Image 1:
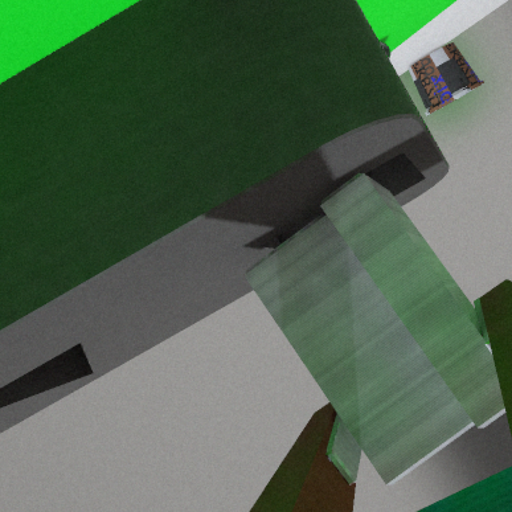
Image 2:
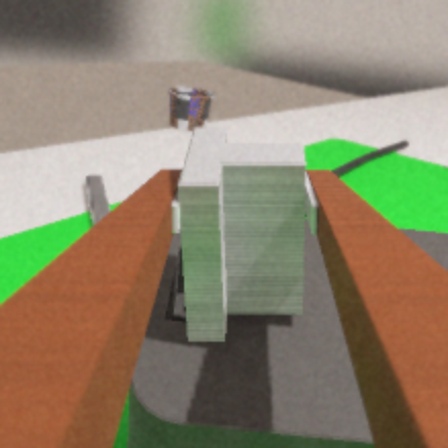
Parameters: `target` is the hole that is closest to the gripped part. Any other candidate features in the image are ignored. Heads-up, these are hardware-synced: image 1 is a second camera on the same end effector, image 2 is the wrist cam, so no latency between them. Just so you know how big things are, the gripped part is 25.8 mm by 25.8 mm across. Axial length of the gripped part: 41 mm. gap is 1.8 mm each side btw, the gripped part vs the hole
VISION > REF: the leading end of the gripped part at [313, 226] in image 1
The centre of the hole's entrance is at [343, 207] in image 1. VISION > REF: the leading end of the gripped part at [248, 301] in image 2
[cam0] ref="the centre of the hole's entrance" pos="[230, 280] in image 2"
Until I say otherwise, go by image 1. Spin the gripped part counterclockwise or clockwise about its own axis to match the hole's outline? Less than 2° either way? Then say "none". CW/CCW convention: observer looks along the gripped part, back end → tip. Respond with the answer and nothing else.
none

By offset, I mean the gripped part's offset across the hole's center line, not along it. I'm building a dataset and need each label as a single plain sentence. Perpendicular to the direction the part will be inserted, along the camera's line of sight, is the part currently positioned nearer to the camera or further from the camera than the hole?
It is positioned nearer to the camera.

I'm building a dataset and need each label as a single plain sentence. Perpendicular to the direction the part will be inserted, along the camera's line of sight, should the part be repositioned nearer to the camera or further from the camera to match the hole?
It should be repositioned further from the camera.

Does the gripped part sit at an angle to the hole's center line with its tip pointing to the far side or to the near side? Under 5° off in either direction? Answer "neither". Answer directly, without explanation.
neither

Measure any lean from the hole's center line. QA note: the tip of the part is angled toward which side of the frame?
Left

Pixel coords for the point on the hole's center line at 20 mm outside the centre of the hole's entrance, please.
[396, 308]

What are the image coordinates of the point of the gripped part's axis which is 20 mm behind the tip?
[383, 325]

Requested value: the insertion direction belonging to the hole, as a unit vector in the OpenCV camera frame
[-0.48, -0.86, 0.16]

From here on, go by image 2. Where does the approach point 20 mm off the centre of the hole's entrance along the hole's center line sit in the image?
[238, 215]

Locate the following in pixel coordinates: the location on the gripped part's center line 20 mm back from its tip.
[246, 231]

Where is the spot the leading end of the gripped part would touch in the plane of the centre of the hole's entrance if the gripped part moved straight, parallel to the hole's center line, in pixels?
[247, 307]

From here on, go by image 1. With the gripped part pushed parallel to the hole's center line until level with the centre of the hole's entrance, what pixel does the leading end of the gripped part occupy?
[308, 215]
